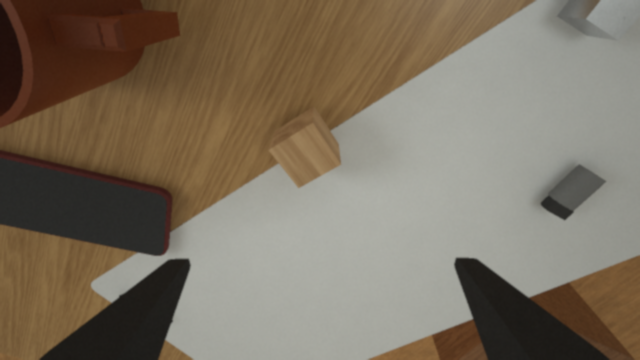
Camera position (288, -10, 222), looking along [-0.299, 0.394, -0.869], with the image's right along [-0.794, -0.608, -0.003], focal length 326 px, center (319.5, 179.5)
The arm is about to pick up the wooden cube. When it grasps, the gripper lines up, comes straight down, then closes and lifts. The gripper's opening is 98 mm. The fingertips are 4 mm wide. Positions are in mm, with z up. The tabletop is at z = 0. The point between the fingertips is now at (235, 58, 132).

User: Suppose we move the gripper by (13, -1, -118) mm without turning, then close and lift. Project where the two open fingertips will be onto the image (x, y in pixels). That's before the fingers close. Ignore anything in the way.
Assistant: (234, 127) and (380, 126)

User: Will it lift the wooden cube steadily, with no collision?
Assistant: No.
